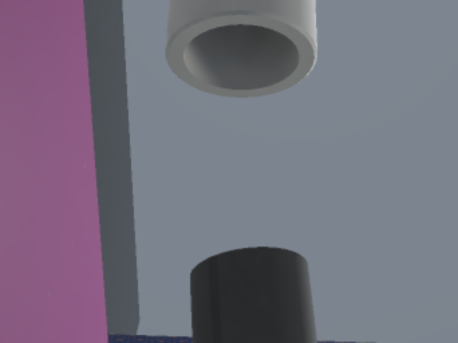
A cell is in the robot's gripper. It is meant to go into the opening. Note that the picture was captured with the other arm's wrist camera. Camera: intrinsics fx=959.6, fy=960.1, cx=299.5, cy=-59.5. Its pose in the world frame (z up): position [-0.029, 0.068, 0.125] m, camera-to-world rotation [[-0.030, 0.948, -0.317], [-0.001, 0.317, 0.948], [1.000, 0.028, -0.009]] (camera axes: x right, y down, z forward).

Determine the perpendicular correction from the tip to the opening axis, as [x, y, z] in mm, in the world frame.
[-4.1, -10.0, -0.8]
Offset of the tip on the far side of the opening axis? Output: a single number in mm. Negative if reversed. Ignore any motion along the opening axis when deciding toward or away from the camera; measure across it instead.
+10.8
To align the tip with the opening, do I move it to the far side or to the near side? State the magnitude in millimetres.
10.8 mm to the near side
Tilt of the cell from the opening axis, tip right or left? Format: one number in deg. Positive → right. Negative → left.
-5.0
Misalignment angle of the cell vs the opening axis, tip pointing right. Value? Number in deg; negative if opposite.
-5.0
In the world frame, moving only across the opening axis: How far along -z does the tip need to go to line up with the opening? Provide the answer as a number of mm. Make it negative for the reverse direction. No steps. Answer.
+0.8
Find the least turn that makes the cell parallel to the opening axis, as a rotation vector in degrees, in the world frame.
[2, 5, -1]
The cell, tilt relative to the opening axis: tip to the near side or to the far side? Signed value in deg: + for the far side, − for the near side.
-1.2
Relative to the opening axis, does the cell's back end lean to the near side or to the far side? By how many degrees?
1.2 degrees to the far side
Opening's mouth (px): (241, 58)
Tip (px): (249, 268)
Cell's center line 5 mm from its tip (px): (252, 310)
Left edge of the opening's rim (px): (183, 58)
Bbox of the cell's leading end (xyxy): [189, 244, 307, 290]
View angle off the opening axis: 55.8 degrees
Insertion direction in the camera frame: [-0.03, -0.75, 0.66]
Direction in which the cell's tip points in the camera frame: [-0.11, -0.76, 0.63]
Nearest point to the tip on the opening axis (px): (238, 229)
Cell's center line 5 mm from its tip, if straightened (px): (248, 310)
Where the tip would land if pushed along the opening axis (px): (250, 103)
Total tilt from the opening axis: 5.2 degrees
